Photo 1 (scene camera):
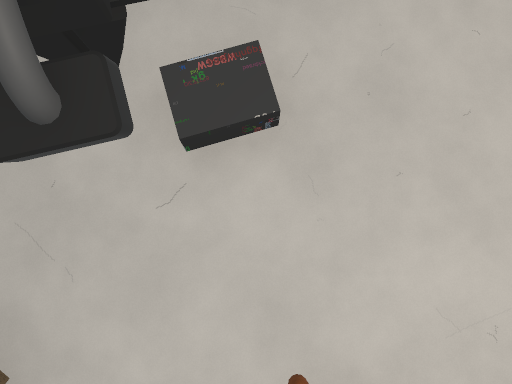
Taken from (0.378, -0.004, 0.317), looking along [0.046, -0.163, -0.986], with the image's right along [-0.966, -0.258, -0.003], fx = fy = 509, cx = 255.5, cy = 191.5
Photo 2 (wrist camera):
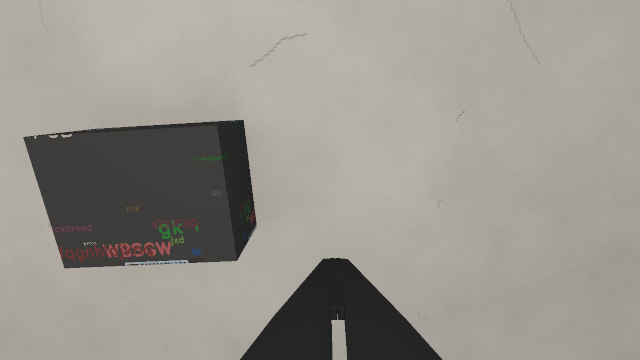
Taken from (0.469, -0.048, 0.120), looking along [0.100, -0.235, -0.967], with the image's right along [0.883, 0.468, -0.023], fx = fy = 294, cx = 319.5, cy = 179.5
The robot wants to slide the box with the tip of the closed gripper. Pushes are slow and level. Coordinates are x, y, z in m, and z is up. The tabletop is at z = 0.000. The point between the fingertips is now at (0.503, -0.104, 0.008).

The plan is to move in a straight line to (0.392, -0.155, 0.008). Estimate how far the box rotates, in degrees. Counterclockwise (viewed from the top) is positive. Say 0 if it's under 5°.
0

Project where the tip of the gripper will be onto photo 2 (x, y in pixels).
(50, 244)
